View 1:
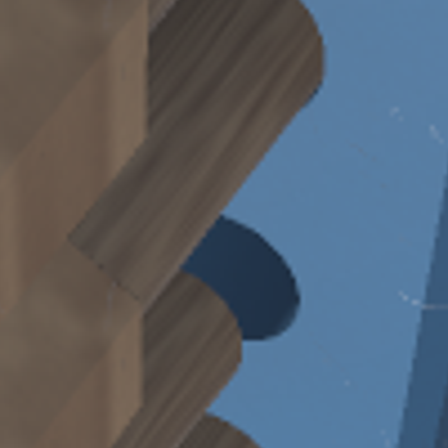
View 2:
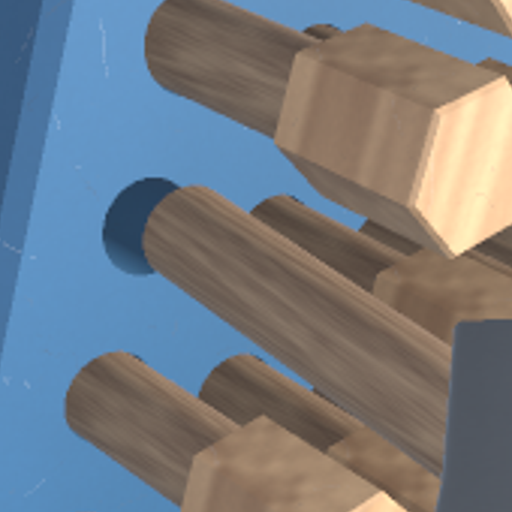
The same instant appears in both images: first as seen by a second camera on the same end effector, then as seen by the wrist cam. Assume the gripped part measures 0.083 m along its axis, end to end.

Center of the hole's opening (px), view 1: (226, 278)
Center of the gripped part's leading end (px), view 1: (173, 327)
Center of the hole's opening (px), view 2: (148, 227)
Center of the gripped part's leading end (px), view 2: (186, 232)
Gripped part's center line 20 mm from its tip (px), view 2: (300, 311)
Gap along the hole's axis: 5 mm
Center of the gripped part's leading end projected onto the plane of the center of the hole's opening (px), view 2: (161, 218)
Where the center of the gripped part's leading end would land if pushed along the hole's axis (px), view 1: (207, 283)
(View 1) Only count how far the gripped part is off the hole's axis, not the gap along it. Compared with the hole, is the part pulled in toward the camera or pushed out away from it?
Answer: Pushed out
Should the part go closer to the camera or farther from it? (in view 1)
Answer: Closer
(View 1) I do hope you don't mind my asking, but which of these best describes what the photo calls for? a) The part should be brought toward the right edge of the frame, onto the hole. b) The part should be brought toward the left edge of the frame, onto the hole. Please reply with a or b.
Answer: a
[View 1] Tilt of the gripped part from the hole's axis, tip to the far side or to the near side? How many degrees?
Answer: 4° to the far side
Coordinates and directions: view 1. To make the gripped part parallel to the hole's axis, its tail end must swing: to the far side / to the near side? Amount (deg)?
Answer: 4° to the far side
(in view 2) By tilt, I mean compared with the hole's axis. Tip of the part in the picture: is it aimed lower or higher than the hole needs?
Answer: higher
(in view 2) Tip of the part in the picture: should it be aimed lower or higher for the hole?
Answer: lower
